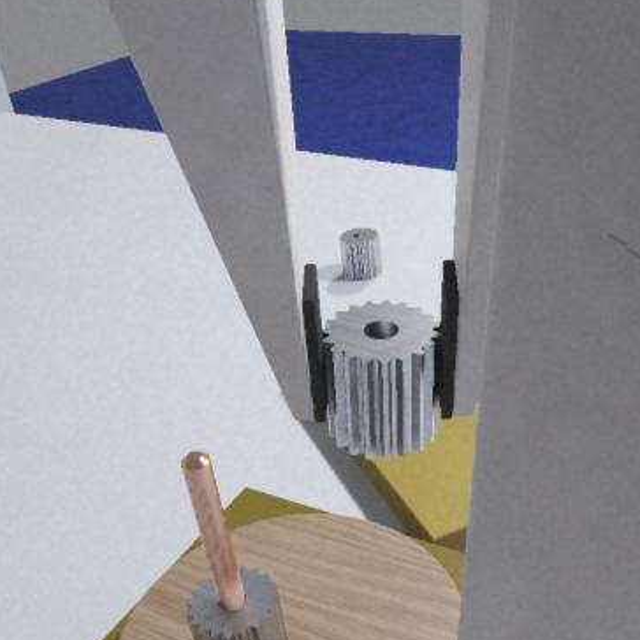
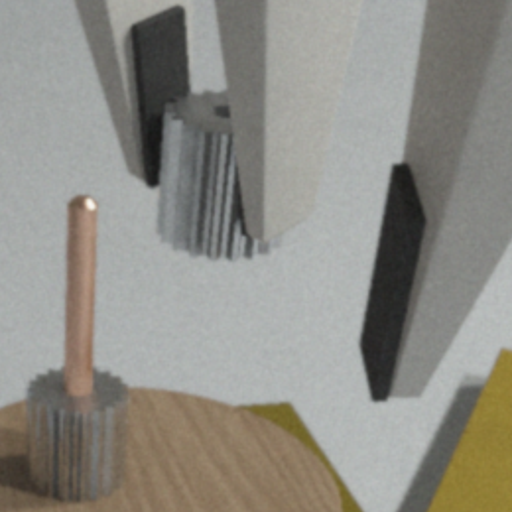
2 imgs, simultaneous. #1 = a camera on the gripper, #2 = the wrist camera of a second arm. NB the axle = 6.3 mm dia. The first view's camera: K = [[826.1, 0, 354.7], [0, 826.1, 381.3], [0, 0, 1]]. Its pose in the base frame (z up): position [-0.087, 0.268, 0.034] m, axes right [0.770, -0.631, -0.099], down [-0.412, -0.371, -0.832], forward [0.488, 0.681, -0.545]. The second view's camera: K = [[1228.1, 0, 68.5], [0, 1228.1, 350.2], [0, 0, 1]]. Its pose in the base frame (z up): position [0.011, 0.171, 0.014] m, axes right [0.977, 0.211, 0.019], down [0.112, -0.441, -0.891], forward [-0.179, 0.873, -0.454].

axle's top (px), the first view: (194, 455)
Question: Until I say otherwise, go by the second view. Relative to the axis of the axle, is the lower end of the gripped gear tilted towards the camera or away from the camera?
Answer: away
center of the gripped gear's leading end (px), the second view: (219, 233)
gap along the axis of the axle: 6 mm
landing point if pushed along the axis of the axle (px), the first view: (385, 446)
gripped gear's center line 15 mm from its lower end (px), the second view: (226, 154)
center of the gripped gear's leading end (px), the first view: (383, 424)
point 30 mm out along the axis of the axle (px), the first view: (161, 333)
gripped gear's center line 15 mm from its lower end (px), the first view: (381, 363)
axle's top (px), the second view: (82, 197)
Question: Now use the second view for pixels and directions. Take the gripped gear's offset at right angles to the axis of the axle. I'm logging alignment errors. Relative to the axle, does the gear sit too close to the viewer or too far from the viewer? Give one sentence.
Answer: It sits too close to the viewer.
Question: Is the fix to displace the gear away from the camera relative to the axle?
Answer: Yes
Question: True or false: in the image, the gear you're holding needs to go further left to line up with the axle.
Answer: True
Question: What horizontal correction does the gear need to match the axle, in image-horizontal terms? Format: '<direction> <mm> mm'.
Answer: left 26 mm
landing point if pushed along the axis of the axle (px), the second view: (216, 262)
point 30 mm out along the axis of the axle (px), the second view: (86, 49)
